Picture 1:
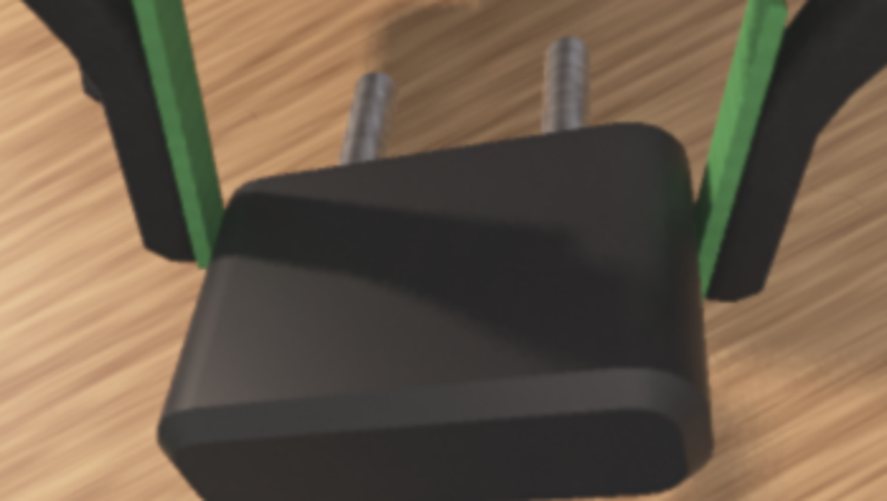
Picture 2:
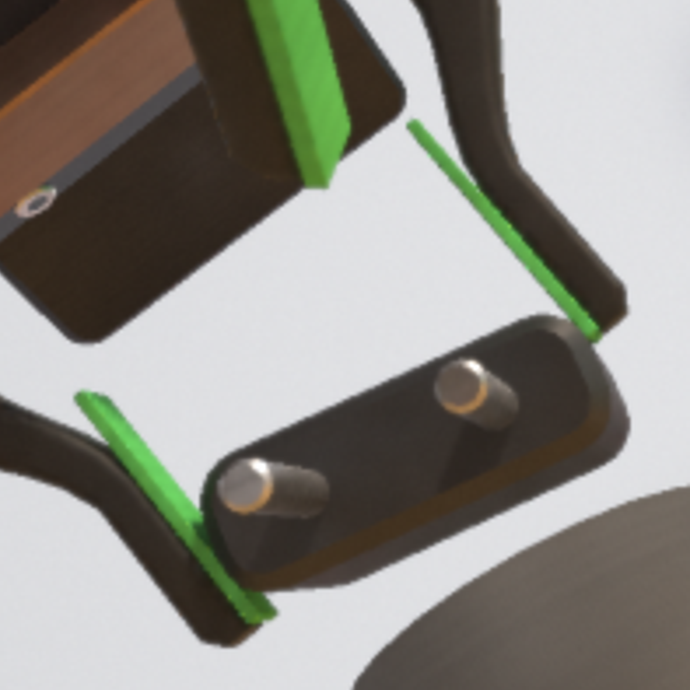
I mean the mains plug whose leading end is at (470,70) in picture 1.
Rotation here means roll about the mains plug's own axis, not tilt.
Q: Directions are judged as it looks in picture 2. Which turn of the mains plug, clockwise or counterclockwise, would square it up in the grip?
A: counterclockwise
